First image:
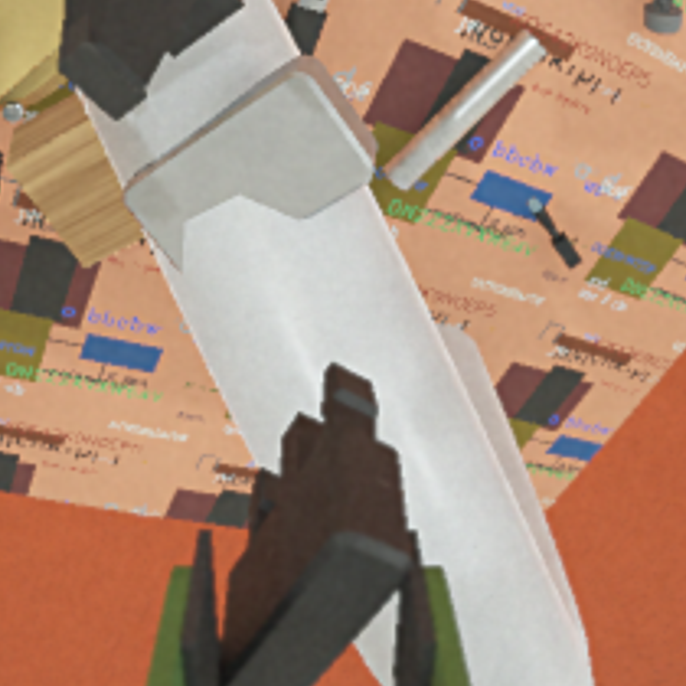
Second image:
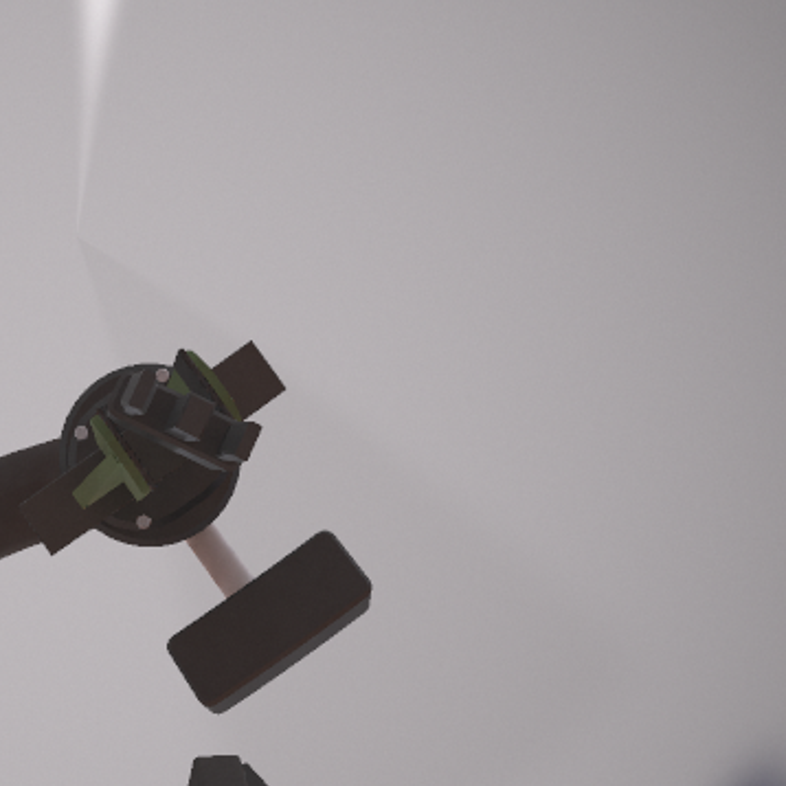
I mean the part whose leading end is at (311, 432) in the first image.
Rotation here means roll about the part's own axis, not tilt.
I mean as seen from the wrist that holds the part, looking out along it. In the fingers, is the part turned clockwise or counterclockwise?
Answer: clockwise
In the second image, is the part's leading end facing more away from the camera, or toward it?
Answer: toward
